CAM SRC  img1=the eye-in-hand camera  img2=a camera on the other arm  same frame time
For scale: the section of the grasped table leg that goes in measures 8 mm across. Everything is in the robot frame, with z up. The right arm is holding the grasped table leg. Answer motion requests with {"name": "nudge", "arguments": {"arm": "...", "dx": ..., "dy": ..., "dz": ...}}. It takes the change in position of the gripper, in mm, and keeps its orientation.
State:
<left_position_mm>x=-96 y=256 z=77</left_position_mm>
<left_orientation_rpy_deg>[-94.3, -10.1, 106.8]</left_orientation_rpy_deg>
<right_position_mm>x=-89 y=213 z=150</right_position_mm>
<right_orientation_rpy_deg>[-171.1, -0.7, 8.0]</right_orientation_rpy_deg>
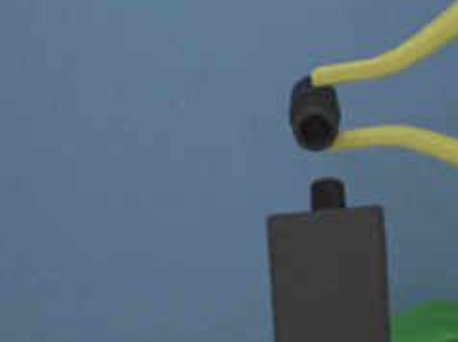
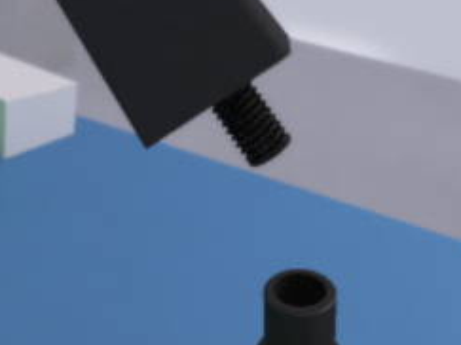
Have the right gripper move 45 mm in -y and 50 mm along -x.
{"name": "nudge", "arguments": {"arm": "right", "dx": -50, "dy": -45, "dz": 0}}
